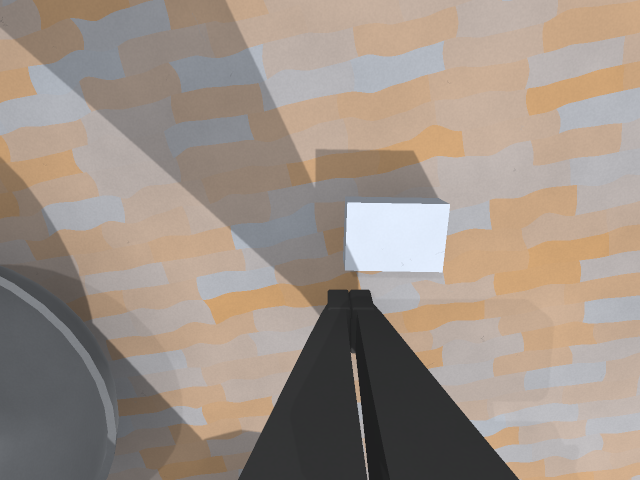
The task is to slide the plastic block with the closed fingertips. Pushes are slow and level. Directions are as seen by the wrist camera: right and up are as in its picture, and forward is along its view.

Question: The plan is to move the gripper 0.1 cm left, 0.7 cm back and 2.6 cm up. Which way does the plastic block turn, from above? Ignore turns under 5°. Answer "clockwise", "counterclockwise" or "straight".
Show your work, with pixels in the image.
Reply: The push goes from [348, 311] to [347, 248].
In the image, it goes mostly up.
The center of mass is at [392, 233].
The push's line passes left of the center of mass.
Pushing up, left of the center of mass, turns it clockwise.
Answer: clockwise
